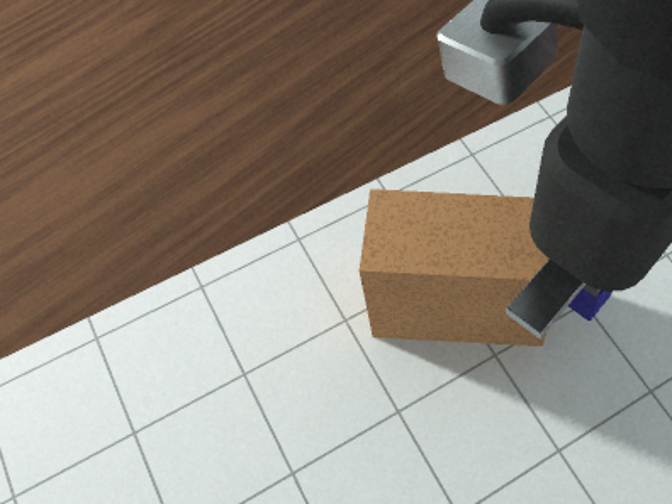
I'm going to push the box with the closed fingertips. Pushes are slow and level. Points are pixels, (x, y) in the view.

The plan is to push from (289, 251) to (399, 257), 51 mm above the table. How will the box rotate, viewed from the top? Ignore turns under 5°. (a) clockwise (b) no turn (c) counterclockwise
b

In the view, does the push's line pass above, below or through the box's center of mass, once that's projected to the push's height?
Through it

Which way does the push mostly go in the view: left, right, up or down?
right
